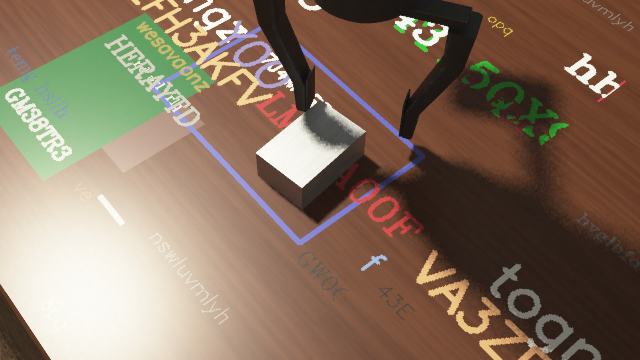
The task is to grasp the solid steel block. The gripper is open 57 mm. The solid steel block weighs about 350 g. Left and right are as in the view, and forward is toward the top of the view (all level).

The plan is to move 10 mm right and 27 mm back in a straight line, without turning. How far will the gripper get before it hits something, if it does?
About 4 mm
